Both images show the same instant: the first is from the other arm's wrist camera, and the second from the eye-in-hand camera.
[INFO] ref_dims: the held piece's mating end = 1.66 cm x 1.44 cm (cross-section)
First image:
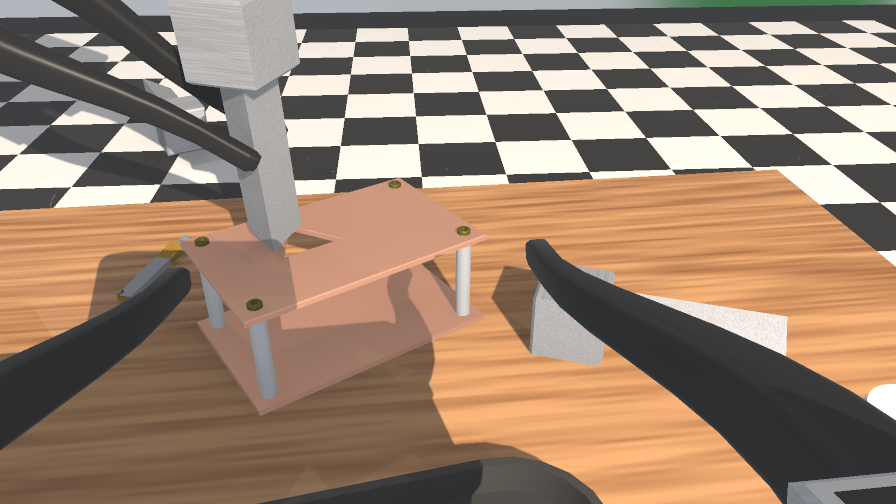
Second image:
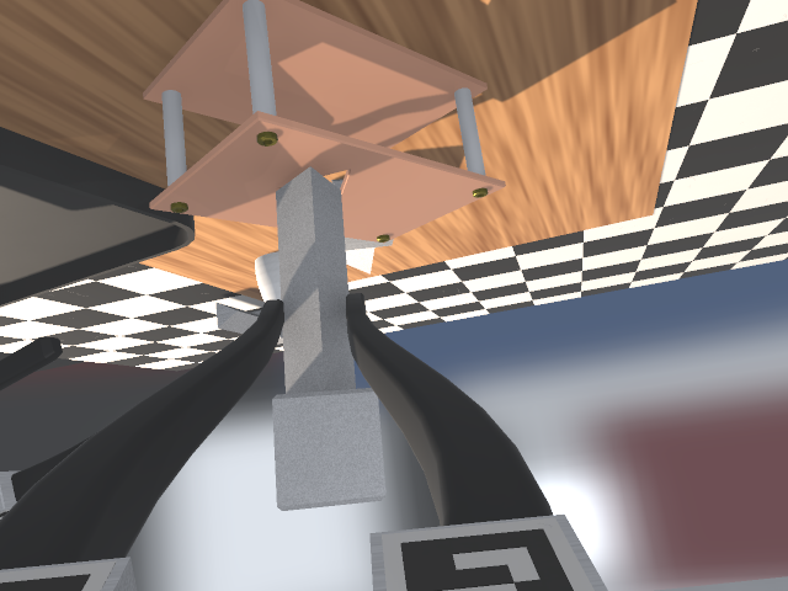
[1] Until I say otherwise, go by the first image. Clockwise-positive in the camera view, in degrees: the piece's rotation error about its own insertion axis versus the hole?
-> -34°

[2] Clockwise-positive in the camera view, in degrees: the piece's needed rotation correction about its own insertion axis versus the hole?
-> 34°

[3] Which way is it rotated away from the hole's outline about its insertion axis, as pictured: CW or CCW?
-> CCW

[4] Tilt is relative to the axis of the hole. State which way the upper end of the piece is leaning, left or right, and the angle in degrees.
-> Left, 2 degrees

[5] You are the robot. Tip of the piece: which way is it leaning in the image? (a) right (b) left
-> a

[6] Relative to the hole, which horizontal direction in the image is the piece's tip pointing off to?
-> Right

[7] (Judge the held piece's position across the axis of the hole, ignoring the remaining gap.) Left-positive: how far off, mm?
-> 9.0 mm

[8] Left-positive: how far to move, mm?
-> -9.0 mm

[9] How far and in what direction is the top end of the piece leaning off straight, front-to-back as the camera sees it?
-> 2° toward the camera
